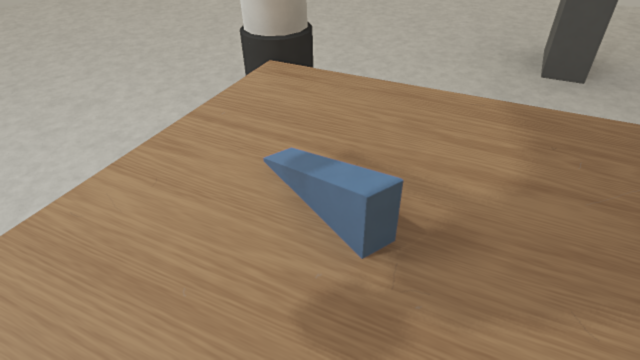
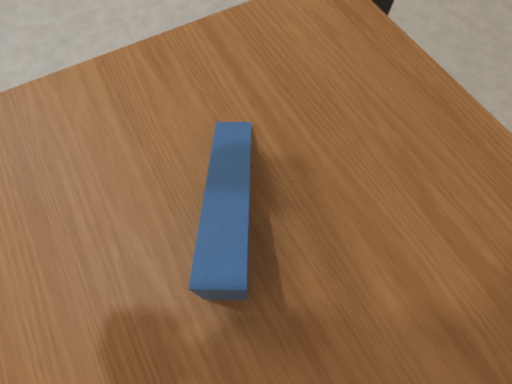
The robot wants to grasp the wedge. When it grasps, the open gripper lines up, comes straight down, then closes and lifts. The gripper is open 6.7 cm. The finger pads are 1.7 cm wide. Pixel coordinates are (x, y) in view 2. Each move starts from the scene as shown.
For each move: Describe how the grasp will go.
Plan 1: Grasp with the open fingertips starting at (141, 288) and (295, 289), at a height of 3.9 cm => It's held firmly, and lifts cleanly.
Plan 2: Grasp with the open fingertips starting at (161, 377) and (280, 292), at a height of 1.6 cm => A finger catches its edge, and pushes it aside.
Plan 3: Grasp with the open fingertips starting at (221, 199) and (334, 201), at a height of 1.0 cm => A finger hits the wedge on the way in.
